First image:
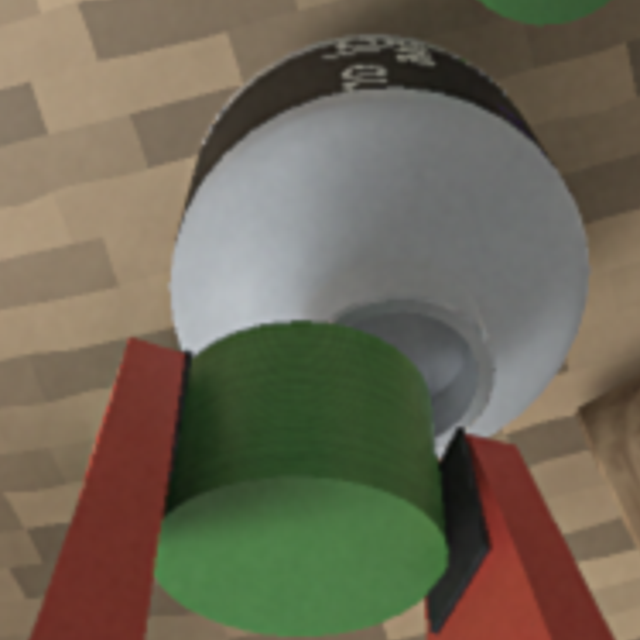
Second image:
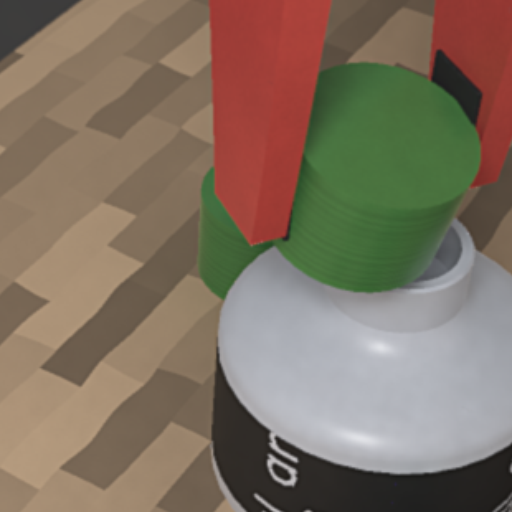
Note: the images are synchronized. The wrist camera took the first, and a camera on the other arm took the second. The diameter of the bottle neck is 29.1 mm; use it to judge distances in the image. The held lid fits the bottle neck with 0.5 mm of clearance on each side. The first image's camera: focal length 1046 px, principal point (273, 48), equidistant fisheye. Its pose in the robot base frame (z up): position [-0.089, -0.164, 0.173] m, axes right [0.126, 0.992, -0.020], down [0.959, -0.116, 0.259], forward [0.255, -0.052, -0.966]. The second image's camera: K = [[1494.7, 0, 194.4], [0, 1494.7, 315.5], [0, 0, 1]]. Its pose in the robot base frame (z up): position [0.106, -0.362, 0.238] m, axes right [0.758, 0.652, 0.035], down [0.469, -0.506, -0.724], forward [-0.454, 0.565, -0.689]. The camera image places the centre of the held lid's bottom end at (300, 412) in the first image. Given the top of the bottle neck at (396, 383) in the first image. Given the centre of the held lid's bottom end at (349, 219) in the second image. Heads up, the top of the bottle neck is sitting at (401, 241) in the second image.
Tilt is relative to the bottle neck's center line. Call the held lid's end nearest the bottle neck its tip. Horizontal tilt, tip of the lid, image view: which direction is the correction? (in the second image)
Right
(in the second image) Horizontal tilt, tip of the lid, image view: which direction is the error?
Left
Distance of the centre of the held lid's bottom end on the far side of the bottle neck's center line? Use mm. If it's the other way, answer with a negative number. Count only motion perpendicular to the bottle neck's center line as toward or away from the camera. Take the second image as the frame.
-9.3
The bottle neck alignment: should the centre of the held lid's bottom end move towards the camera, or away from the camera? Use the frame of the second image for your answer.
away
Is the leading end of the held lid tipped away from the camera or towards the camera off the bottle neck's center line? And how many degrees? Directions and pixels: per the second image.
9° away
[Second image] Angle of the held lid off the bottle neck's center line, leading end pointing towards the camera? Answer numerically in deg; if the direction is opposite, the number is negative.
-9
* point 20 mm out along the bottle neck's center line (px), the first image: (408, 468)
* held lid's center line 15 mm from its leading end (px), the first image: (298, 502)
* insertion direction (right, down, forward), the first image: [0.02, -0.26, 0.97]
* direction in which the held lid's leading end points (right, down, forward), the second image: [-0.18, 0.58, 0.80]
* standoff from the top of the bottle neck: 11.2 mm
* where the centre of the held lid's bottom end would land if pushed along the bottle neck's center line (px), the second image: (343, 264)
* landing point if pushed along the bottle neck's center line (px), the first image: (300, 367)
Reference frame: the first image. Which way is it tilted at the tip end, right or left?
right
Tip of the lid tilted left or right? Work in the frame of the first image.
Right
